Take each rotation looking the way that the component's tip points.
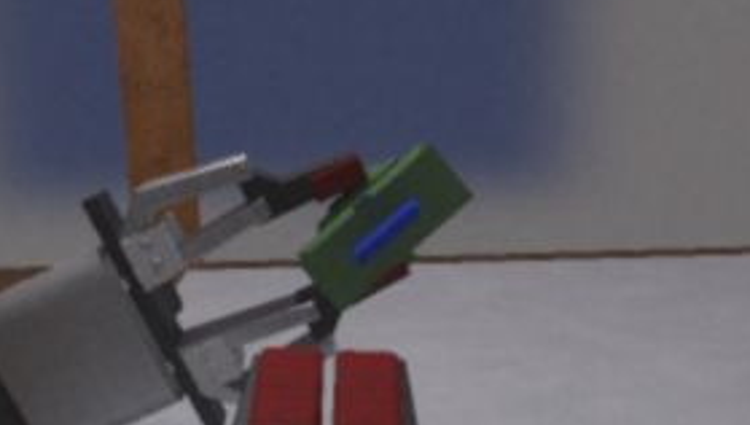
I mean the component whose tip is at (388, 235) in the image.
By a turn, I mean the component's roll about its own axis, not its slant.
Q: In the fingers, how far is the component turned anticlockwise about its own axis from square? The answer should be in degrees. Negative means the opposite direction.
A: -17
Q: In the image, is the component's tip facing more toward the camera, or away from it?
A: toward
